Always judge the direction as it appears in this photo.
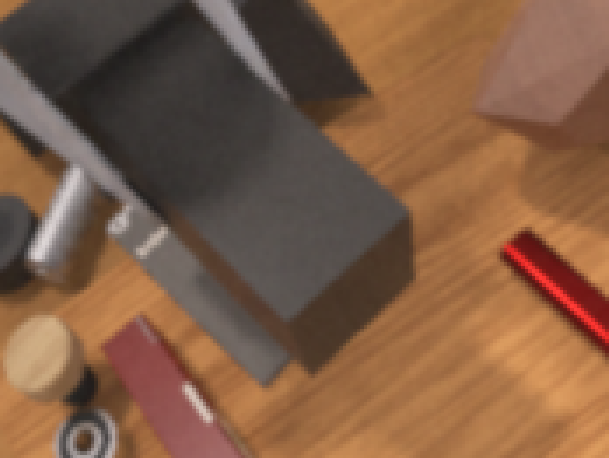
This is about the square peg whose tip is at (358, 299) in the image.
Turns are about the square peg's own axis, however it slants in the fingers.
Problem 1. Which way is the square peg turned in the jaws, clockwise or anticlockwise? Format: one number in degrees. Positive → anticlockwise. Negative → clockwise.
-12.6
